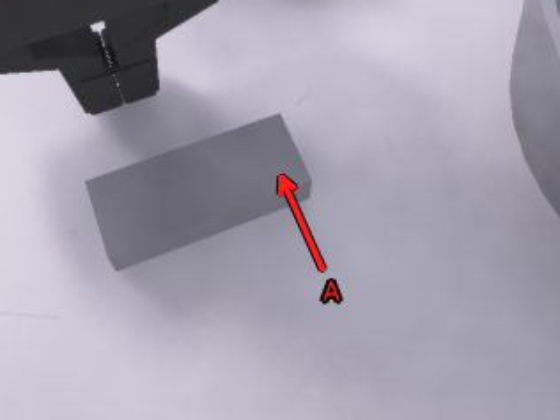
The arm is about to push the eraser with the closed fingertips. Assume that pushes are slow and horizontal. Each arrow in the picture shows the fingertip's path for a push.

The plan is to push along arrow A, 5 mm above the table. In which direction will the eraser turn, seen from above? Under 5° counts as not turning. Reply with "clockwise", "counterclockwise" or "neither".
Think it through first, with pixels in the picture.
The push goes from (322, 268) to (281, 177).
In the picture, it goes mostly up.
The center of mass is at (200, 190).
The push's line passes right of the center of mass.
Pushing up, right of the center of mass, turns it counterclockwise.
Answer: counterclockwise
